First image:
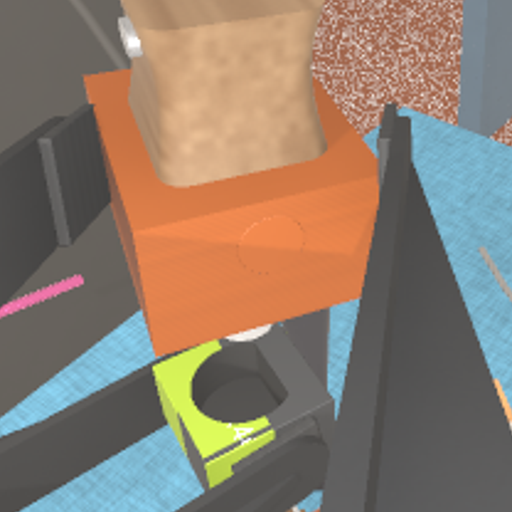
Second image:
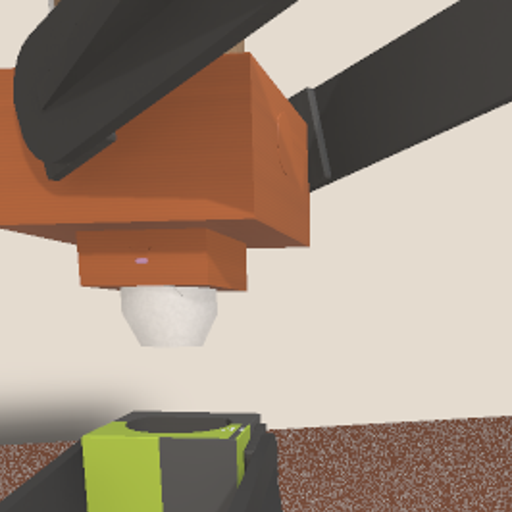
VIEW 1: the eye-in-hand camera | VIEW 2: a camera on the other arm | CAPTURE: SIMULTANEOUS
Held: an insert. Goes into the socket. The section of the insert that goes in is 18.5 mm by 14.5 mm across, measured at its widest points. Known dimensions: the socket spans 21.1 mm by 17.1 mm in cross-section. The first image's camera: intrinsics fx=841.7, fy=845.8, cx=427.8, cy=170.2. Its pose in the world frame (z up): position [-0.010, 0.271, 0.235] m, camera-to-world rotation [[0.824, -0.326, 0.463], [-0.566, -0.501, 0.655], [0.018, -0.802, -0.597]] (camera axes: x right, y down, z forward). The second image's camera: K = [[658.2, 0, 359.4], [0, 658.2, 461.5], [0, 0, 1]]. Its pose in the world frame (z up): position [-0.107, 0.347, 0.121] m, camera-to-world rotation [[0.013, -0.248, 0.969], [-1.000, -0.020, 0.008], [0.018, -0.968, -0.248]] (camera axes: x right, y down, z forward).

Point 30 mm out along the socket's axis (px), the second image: (172, 270)
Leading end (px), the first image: (244, 318)
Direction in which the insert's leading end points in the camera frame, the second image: [0.00, 0.98, 0.20]
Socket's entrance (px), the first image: (242, 381)
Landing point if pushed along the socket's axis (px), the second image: (176, 420)
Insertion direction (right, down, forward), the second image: [-0.02, 0.97, 0.24]
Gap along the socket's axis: 15 mm
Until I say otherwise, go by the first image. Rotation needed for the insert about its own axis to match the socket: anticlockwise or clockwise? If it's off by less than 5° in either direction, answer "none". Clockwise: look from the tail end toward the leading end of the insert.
Anticlockwise
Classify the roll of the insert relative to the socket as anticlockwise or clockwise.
Clockwise
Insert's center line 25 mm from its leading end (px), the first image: (234, 218)
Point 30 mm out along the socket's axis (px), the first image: (225, 274)
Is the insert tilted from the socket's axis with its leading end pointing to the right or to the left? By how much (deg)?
Left, 2.2°
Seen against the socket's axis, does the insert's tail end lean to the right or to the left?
Right
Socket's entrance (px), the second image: (179, 423)
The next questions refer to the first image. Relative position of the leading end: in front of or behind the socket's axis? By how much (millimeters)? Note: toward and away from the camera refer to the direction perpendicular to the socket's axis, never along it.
Behind, 2 mm
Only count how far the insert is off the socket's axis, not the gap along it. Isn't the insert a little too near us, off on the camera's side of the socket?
No
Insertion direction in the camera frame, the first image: [-0.02, 0.80, 0.59]
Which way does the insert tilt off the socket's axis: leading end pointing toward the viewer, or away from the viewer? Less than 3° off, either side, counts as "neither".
neither
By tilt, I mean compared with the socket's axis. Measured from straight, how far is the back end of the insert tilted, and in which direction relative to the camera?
1.8°, away from the camera
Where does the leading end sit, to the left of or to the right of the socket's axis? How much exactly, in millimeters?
Right, 2 mm
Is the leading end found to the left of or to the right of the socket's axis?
Right
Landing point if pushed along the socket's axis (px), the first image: (252, 370)
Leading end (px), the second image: (172, 346)
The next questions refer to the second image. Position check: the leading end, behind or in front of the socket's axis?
Behind
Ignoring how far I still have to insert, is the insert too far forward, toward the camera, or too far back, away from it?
It's too far back.
